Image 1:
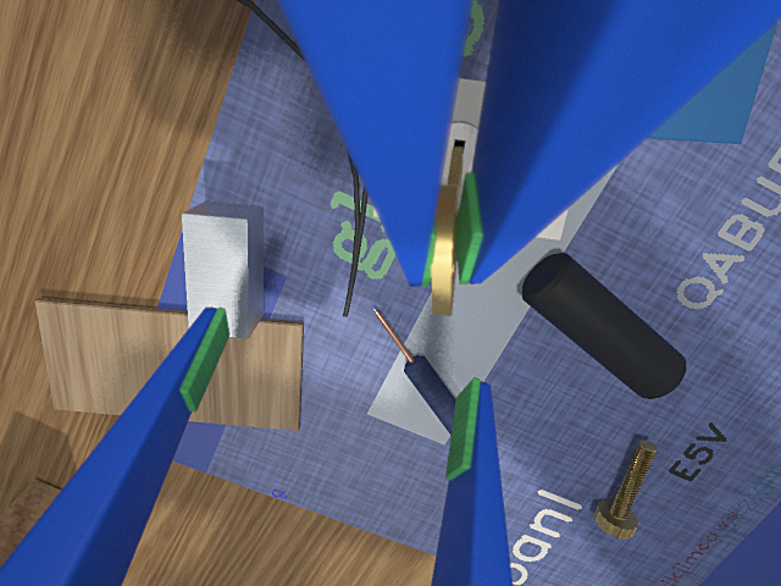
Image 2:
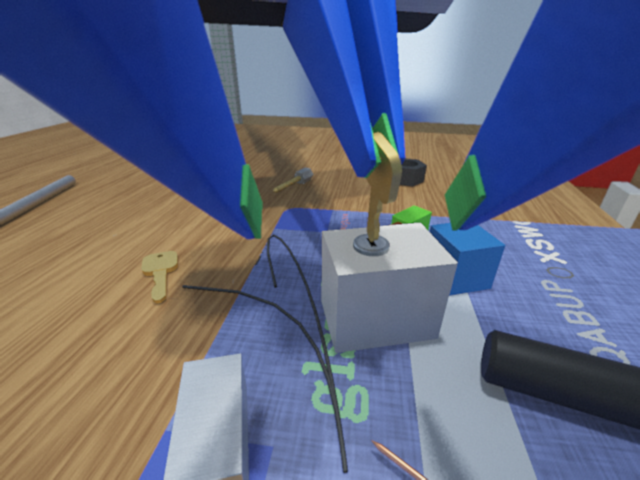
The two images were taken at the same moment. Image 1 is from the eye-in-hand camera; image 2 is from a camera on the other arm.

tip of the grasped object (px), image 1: (458, 156)
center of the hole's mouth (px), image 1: (457, 155)
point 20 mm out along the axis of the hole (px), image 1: (466, 164)
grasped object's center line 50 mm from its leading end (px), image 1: (444, 265)
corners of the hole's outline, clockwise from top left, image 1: (454, 139), (465, 140), (460, 171), (449, 170)
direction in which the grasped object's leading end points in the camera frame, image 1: [0.16, -0.65, 0.74]
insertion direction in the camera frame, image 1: [0.01, -0.36, 0.93]
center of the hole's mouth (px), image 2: (371, 242)
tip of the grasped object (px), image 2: (371, 239)
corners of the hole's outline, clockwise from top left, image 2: (366, 238), (371, 237), (377, 246), (371, 246)
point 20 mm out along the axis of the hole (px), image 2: (375, 205)
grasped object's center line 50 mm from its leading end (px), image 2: (382, 158)
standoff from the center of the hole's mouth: 2 mm
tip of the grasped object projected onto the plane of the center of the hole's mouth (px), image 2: (371, 242)
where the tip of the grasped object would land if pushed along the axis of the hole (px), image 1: (457, 155)
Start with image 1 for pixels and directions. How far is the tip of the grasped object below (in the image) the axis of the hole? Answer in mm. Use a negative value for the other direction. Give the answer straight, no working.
0
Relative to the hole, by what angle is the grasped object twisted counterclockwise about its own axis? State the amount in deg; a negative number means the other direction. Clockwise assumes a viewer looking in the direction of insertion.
9
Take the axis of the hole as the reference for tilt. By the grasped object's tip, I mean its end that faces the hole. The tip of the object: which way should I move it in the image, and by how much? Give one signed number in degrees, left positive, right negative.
9°
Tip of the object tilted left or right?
Right
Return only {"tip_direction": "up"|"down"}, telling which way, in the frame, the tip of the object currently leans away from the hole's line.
{"tip_direction": "up"}
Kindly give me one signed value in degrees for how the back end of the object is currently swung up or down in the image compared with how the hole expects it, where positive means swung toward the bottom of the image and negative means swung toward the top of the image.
+20°
